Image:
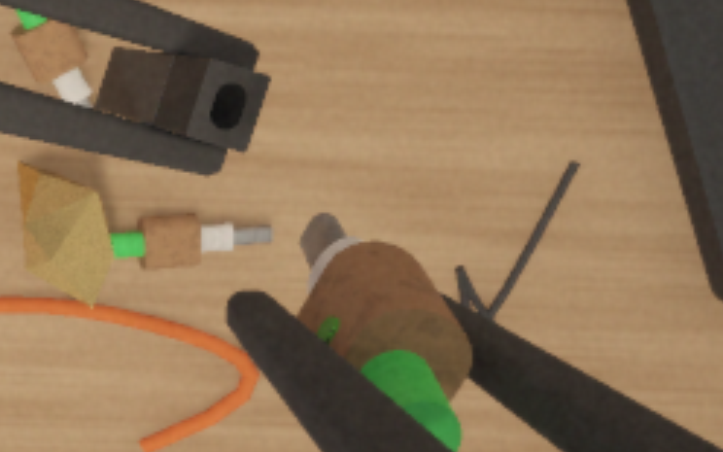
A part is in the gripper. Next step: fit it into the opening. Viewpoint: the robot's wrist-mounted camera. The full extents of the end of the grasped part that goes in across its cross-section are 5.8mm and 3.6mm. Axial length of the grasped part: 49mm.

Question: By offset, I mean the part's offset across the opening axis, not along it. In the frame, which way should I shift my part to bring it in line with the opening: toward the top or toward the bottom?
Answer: top

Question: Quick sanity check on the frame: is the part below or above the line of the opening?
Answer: Below

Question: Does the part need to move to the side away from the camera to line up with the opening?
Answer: No

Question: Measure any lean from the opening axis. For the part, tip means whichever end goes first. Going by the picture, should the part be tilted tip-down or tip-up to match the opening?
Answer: tip-down

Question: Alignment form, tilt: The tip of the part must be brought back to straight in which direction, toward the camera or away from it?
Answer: The tip must be brought back 12° toward the camera.

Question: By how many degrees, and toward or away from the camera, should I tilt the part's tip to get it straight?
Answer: 12 degrees, toward the camera.

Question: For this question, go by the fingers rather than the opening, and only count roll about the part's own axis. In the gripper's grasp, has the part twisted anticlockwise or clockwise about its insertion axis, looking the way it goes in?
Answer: Clockwise

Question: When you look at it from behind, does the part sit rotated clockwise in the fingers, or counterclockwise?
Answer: clockwise

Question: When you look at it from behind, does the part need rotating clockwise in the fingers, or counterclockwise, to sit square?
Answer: counterclockwise
